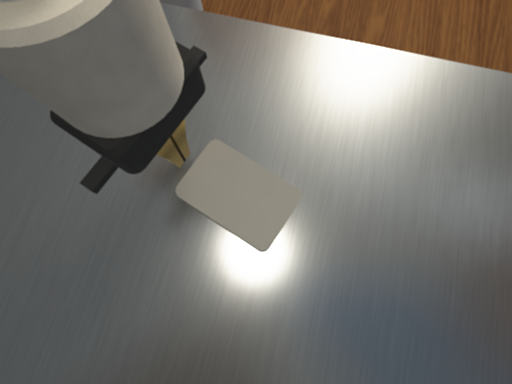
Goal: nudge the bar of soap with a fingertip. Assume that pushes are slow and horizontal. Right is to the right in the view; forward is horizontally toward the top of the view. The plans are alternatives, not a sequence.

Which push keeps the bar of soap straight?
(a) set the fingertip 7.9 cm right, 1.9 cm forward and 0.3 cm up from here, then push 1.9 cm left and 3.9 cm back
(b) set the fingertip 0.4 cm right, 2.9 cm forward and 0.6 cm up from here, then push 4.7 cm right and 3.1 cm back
(a)

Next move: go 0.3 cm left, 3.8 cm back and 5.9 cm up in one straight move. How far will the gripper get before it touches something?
All the way

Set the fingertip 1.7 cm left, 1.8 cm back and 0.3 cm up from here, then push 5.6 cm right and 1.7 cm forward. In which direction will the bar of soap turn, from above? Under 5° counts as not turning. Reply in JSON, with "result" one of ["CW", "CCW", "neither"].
{"result": "CW"}
